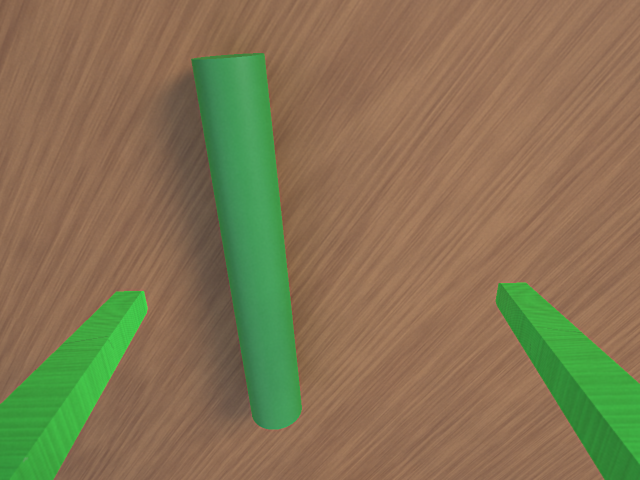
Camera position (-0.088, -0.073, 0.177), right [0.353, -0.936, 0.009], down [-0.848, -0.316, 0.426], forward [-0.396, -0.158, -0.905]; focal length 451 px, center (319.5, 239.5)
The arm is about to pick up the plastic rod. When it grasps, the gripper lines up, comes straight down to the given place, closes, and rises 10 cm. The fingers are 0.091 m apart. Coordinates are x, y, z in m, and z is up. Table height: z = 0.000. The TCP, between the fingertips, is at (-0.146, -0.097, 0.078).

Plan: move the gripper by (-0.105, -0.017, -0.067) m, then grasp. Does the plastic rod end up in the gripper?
Yes.

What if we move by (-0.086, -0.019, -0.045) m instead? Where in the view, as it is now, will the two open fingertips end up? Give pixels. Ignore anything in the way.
(184, 414) and (394, 409)

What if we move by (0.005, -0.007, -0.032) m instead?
(204, 238) and (487, 232)

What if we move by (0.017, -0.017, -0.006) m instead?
(232, 253) and (579, 245)

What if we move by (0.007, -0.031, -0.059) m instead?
(282, 225) and (521, 220)
